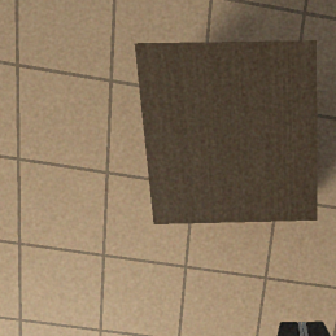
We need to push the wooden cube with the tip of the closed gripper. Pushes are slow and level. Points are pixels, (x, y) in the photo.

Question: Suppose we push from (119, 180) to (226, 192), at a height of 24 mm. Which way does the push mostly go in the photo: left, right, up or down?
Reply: right

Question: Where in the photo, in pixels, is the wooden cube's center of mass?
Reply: (238, 140)

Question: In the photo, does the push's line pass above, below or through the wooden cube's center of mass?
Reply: Below it

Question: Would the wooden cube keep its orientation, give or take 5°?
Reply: No.
